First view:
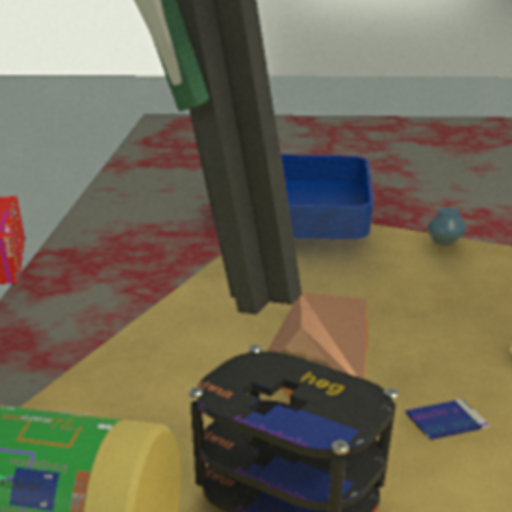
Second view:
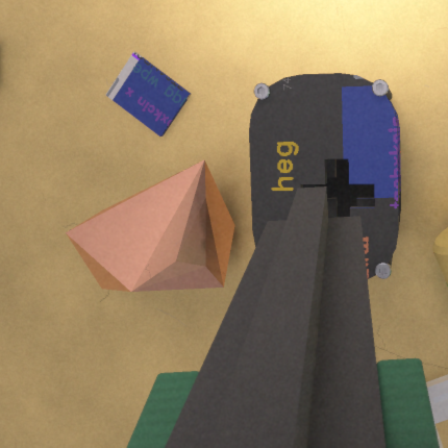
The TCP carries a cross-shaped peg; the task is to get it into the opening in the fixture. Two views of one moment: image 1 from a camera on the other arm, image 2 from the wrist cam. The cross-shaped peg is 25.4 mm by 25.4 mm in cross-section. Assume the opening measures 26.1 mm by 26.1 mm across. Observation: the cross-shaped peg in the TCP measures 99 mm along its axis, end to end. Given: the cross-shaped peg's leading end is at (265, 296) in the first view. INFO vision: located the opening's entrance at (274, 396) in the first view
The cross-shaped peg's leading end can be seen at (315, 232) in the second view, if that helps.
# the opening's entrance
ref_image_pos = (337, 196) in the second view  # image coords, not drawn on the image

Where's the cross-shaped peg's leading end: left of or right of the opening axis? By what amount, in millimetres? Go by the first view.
left, 4 mm
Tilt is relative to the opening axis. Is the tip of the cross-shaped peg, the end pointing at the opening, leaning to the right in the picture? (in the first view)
Yes
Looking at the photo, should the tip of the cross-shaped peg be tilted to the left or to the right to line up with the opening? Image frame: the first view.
To the left.
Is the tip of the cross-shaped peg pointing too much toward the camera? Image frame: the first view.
No
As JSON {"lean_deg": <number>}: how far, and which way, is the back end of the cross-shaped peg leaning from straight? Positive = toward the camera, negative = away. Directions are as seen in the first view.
{"lean_deg": 1.9}
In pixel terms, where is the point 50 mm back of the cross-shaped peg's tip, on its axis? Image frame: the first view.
(238, 149)
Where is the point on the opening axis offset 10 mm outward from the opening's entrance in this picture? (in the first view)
(274, 373)
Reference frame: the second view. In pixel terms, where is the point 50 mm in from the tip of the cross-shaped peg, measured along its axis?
(300, 322)
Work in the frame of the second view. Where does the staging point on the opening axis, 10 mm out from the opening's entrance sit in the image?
(333, 200)
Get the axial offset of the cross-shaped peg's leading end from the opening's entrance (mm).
40 mm
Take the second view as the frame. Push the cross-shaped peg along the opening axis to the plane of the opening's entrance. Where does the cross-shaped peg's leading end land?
(335, 209)
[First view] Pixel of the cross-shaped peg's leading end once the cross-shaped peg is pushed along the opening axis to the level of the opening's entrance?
(264, 391)
